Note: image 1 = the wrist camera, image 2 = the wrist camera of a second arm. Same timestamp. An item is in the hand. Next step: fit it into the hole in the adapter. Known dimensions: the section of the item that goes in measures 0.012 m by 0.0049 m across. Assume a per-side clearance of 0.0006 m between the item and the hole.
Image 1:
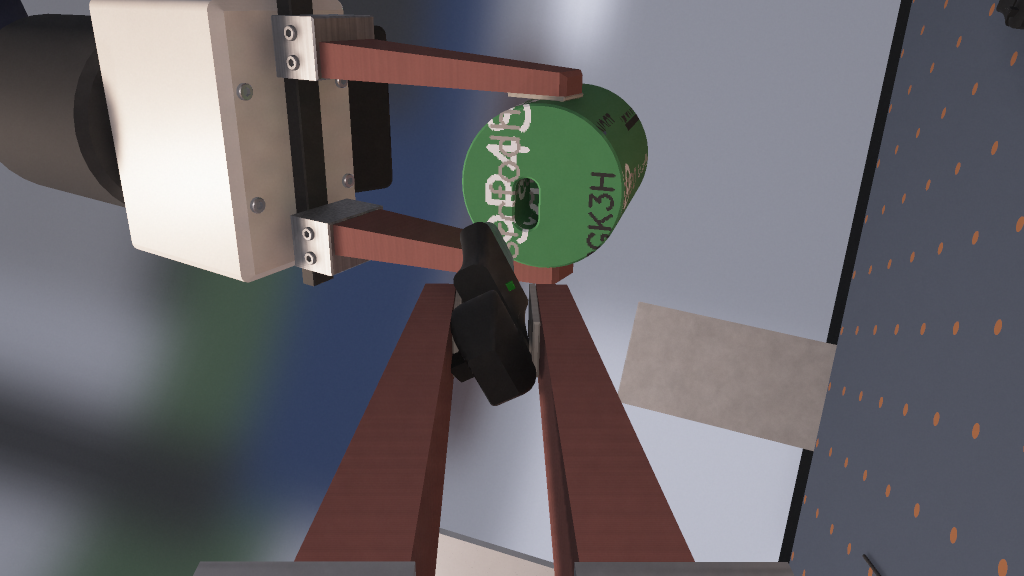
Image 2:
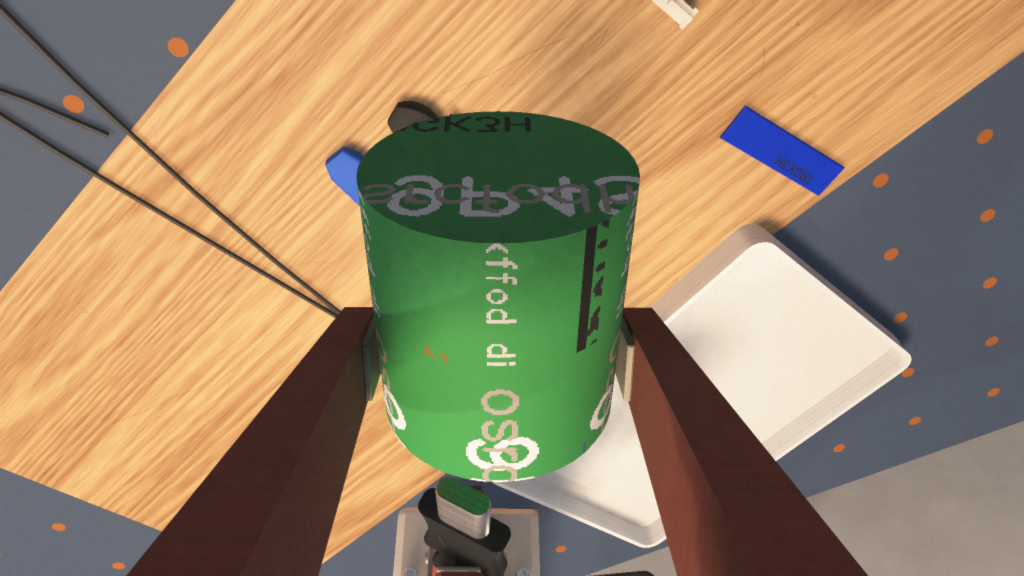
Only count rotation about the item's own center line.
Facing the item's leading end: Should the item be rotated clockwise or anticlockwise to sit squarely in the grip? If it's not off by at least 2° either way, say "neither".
Anticlockwise

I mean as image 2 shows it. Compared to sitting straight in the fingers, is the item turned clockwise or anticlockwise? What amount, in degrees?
Clockwise, 27°

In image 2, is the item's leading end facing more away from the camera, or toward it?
Toward
